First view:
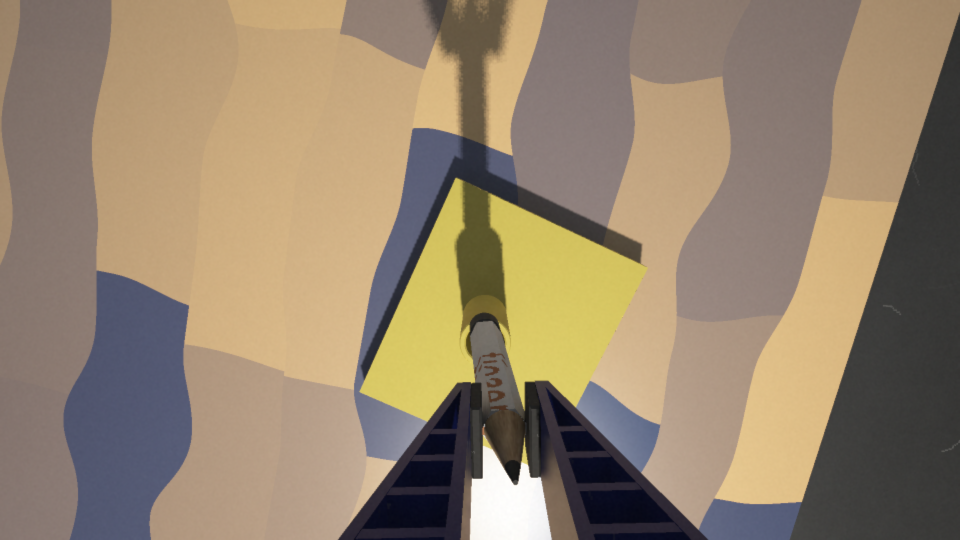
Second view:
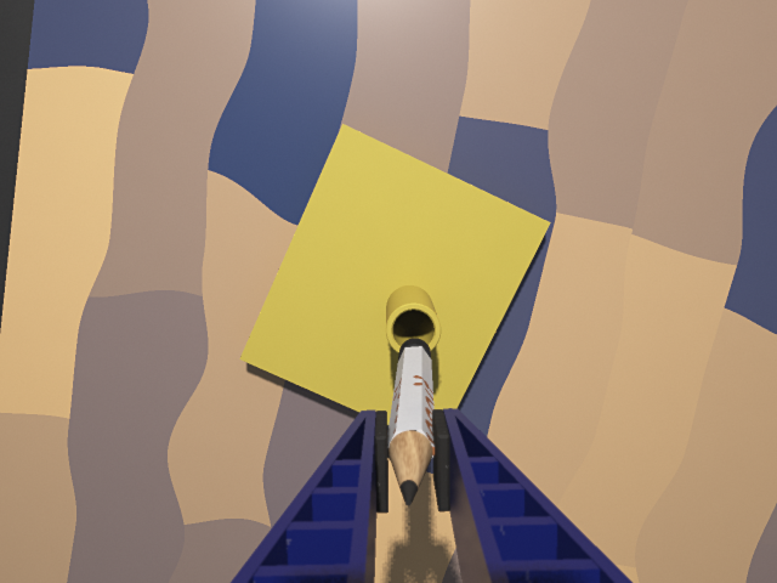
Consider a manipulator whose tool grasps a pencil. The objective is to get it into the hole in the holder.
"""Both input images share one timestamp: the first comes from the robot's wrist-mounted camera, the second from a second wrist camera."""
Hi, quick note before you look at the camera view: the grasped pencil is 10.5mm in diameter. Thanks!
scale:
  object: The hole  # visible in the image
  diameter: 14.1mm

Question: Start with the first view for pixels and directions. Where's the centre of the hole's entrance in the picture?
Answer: [485, 343]

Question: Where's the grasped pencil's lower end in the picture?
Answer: [484, 326]

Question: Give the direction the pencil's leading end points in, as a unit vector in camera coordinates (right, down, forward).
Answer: [-0.05, -0.18, 0.98]

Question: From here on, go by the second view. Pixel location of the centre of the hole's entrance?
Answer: [413, 330]

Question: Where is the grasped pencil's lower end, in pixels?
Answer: [415, 352]

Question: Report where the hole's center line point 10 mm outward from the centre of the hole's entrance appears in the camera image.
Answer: [414, 337]

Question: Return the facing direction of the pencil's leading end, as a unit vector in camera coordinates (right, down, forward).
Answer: [0.05, -0.15, 0.99]

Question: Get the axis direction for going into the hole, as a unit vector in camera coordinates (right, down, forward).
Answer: [0.00, -0.16, 0.99]

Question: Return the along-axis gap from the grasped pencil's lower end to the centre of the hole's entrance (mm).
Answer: 3 mm

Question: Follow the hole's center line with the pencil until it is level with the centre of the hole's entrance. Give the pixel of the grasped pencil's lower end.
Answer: [414, 350]

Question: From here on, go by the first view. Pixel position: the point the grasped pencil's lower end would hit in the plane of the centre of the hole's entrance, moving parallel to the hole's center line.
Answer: [484, 324]

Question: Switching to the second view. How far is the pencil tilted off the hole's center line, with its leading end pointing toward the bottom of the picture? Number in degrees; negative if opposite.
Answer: +1

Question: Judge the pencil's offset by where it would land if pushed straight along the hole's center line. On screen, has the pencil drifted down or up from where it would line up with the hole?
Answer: Down

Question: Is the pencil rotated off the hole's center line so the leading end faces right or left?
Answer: right

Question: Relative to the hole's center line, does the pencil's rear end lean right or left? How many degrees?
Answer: left, 3°

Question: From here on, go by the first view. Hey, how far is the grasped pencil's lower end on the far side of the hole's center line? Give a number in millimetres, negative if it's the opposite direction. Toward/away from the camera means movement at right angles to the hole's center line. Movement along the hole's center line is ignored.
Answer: -7

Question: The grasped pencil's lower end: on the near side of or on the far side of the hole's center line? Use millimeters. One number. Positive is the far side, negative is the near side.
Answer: -7
